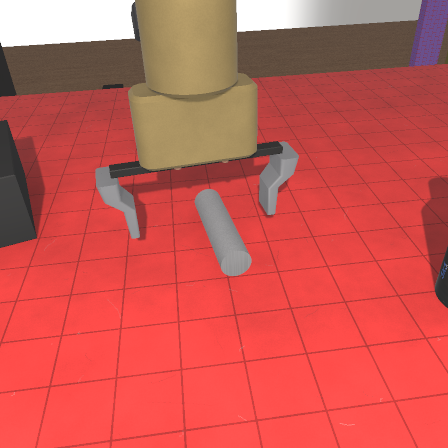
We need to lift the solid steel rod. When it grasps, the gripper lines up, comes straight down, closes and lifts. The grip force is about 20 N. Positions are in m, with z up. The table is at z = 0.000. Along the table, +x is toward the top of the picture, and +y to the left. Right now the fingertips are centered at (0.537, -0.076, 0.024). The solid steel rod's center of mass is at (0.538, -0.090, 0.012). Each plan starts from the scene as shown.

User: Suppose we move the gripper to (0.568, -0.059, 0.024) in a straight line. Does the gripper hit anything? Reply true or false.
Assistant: false

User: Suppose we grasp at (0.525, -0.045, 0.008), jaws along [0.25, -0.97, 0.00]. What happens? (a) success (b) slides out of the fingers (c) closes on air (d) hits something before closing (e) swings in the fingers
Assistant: d

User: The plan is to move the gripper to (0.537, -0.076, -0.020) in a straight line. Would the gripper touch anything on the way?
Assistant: Yes

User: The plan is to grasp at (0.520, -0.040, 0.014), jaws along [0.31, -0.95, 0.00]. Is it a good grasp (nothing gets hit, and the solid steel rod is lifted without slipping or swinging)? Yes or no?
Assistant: No

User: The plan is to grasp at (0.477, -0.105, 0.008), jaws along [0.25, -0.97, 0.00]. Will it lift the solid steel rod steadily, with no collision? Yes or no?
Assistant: No

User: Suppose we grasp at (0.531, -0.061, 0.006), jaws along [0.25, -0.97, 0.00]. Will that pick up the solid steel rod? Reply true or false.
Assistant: true
